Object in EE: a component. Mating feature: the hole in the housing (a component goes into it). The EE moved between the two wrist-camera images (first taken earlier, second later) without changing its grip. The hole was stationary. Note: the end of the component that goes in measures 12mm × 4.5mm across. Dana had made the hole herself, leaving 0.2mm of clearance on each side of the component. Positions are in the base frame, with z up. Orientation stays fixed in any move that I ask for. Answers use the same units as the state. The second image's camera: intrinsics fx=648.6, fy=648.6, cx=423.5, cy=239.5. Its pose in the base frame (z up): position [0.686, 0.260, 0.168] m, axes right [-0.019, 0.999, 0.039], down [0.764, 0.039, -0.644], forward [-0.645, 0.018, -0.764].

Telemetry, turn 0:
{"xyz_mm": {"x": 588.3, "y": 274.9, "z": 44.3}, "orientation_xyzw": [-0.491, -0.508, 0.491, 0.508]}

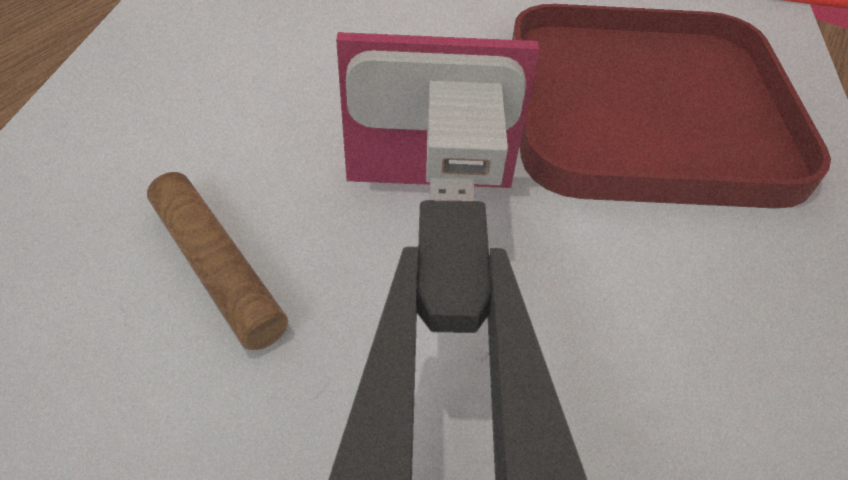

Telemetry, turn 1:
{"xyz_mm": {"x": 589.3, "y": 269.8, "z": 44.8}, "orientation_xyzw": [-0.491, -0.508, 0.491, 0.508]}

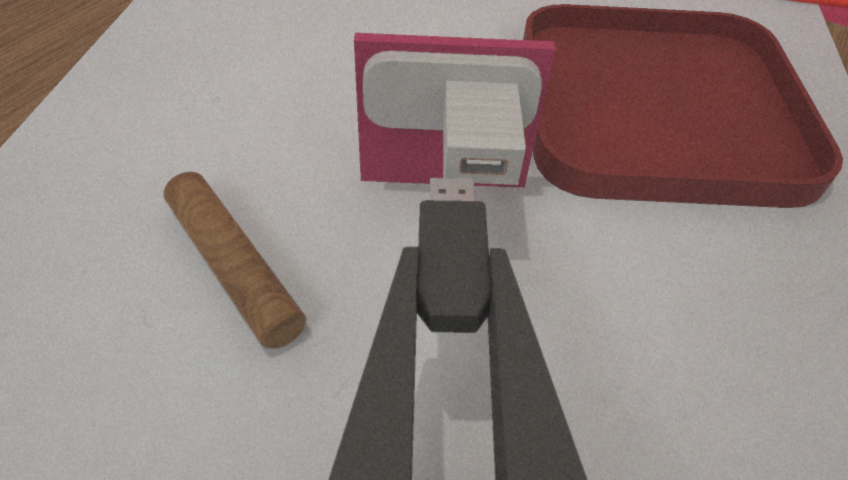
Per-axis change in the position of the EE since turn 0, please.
{"x": 1.0, "y": -5.1, "z": 0.5}
